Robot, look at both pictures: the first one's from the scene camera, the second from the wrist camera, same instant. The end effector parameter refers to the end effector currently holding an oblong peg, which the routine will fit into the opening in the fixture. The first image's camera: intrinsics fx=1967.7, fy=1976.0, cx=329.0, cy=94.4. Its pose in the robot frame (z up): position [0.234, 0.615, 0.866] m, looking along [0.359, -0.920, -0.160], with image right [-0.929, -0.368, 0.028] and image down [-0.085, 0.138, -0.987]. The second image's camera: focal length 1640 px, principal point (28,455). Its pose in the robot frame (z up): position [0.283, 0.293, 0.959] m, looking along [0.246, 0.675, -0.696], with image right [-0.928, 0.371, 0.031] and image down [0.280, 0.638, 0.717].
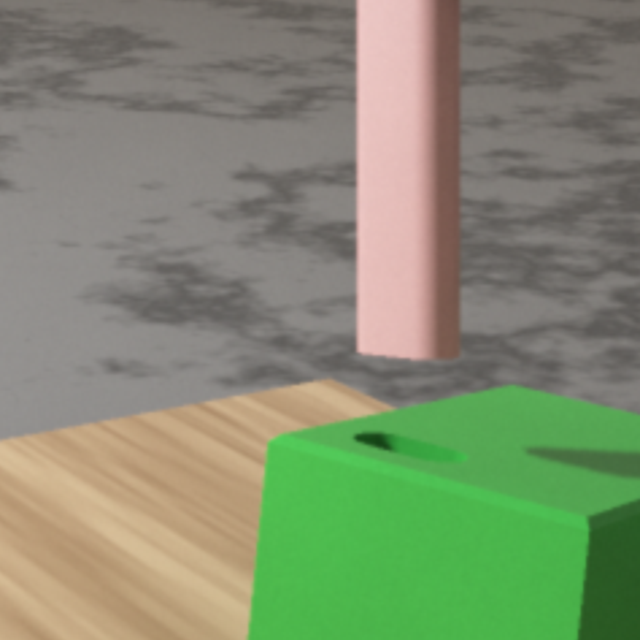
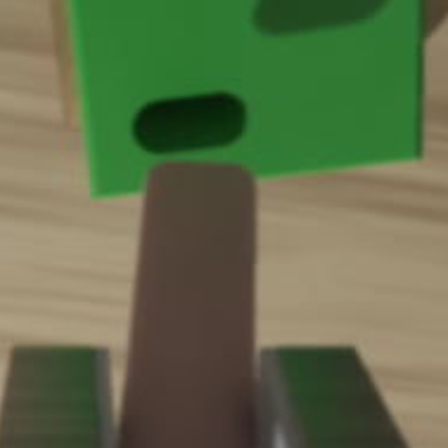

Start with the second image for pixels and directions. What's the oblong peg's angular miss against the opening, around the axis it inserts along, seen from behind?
8 degrees clockwise
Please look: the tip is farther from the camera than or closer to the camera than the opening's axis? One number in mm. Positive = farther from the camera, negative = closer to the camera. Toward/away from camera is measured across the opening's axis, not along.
2.4
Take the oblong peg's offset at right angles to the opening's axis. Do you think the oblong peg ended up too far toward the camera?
No
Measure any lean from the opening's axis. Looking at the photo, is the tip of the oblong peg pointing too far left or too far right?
It's pointing too far right.
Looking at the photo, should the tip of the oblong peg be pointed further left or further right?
It should be pointed further left.
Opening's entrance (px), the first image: (409,447)
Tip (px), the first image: (408,353)
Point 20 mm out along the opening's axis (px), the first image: (428,274)
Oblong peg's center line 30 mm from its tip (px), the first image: (408,88)
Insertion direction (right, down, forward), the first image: [-0.10, 0.99, 0.06]
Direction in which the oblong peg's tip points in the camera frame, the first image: [0.00, 1.00, -0.01]
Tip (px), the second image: (200,185)
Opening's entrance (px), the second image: (190,123)
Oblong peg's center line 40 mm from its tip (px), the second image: (189,389)
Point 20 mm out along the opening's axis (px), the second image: (206,205)
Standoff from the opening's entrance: 11.1 mm
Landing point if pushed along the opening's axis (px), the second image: (191,141)
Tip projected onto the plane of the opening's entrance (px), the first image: (398,450)
